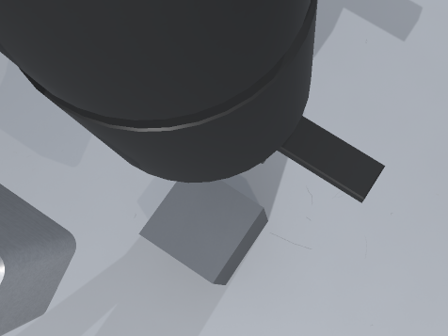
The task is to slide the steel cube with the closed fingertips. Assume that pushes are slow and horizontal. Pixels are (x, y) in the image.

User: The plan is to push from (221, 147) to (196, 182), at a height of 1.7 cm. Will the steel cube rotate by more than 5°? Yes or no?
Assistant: Yes
